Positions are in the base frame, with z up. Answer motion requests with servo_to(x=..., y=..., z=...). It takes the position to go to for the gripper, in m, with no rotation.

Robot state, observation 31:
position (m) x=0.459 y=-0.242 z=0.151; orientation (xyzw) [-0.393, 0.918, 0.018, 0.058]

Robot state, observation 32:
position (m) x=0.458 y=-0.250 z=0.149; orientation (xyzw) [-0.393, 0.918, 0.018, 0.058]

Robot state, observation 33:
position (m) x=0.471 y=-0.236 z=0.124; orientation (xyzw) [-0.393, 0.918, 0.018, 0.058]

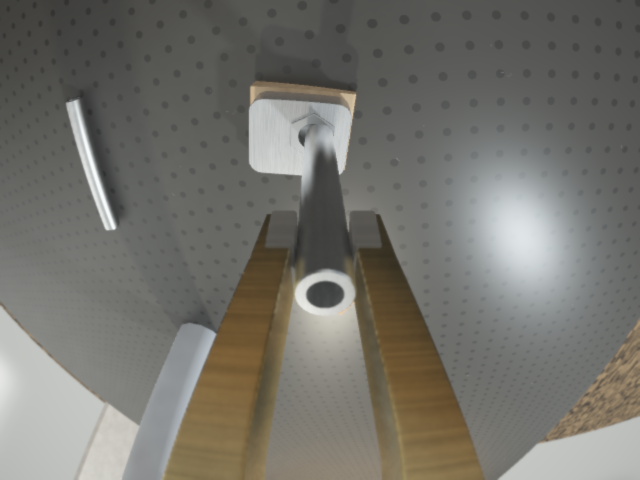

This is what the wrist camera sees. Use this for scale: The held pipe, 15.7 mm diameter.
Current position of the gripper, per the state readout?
x=0.471 y=-0.236 z=0.124
